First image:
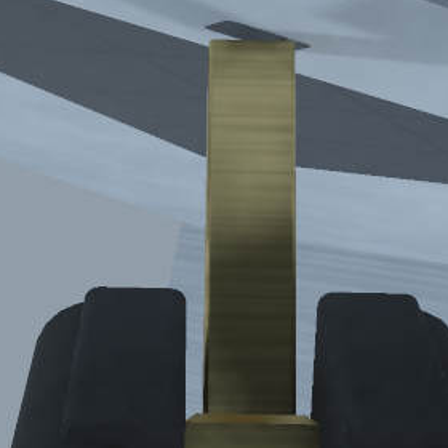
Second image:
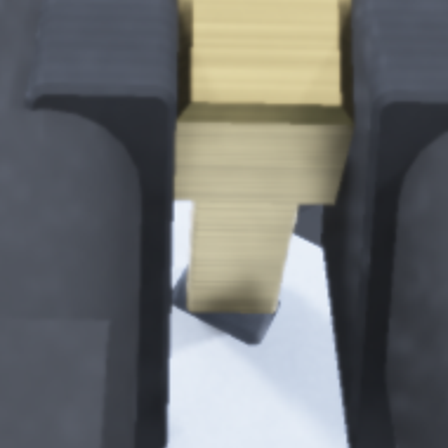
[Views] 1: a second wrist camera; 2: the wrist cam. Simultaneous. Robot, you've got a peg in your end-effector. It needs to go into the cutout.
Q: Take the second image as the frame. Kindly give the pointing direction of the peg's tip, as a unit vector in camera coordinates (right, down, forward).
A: [-0.03, 0.48, 0.87]

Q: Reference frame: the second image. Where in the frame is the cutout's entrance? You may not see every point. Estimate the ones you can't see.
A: [225, 300]

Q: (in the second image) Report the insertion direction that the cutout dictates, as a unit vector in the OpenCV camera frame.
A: [-0.21, 0.68, 0.70]

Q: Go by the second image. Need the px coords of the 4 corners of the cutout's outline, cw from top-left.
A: [193, 252], [284, 298], [257, 350], [165, 302]

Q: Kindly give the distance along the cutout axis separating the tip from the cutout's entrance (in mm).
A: 1.4 mm

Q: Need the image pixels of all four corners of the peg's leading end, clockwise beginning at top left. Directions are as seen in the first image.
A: [209, 39], [295, 41], [291, 65], [207, 63]

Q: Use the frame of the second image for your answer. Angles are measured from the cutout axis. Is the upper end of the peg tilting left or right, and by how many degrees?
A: Left, 4 degrees

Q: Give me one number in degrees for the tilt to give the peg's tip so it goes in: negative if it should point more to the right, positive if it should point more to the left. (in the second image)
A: +4°

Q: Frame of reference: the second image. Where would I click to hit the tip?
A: [231, 285]

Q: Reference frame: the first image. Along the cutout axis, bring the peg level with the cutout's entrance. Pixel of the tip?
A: [254, 37]

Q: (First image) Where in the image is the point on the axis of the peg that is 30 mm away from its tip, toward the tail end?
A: [248, 354]

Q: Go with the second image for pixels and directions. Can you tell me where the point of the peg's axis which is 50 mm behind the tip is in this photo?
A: [263, 55]

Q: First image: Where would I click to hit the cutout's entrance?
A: [257, 36]

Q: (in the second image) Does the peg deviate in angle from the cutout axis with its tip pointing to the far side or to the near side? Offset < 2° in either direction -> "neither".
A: Far side

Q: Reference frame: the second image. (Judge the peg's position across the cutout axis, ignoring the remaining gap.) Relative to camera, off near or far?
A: Far

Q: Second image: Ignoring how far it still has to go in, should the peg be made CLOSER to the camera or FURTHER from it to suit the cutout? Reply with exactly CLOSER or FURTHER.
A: CLOSER

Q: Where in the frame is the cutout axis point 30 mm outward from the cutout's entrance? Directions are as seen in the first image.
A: [195, 345]

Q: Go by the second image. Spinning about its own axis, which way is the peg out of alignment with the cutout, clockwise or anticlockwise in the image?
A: It's out anticlockwise.

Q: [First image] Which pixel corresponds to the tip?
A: [251, 52]

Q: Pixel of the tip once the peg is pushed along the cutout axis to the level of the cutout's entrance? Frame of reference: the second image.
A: [228, 293]

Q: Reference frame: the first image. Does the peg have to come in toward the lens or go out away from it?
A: in

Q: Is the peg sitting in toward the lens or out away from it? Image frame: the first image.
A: out
